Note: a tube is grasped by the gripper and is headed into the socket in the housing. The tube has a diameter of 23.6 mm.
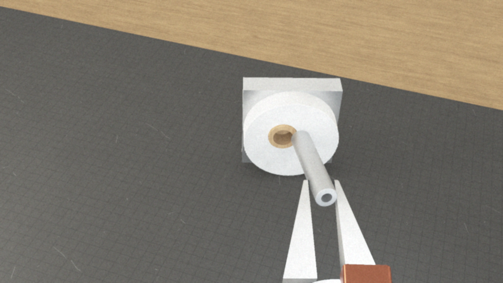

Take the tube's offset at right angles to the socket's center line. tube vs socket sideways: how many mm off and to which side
20.7 mm, right
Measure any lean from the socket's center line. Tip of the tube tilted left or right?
Left
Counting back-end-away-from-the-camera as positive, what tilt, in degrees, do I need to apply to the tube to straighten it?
7 degrees
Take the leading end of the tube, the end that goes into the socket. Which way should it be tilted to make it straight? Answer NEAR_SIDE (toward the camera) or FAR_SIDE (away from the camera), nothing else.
NEAR_SIDE
